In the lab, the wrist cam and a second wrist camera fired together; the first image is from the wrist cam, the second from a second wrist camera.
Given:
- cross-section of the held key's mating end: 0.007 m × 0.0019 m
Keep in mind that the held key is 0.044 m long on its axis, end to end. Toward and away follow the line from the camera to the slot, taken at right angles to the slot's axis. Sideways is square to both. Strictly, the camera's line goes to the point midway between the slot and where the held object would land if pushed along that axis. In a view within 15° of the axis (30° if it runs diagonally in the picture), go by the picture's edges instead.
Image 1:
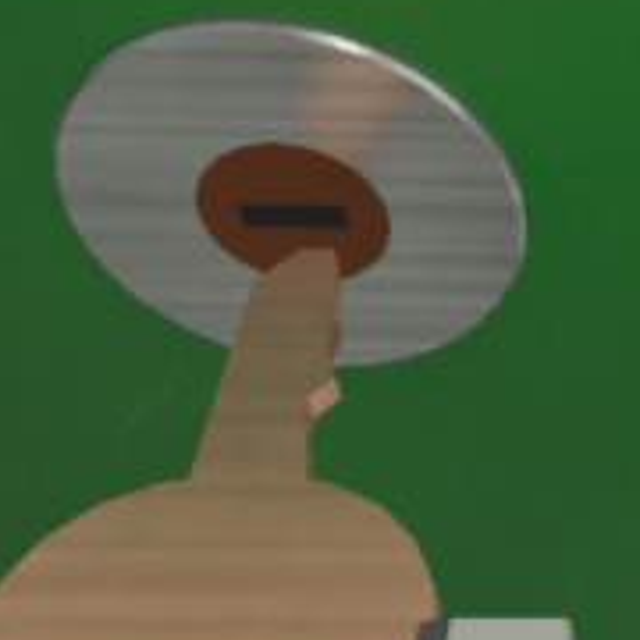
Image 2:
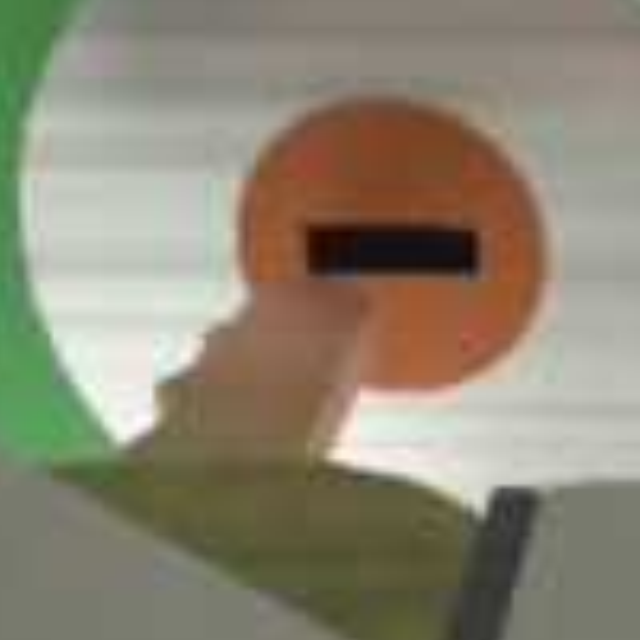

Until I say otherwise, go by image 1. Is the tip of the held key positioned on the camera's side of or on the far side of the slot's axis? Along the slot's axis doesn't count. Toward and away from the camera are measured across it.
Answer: camera's side
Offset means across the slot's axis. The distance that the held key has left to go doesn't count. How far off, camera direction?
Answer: 1.4 mm too close to the camera.
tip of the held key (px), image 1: (320, 258)
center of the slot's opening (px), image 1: (294, 216)
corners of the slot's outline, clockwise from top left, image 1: (236, 203), (345, 205), (350, 228), (243, 226)
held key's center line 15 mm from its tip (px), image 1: (270, 433)
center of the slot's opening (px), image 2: (392, 249)
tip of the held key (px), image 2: (305, 296)
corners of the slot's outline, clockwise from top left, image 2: (301, 223), (477, 225), (481, 275), (306, 273)
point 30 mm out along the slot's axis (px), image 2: (236, 562)
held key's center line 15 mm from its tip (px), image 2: (223, 444)
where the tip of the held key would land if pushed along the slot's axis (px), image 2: (326, 258)
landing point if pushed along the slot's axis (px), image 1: (333, 212)
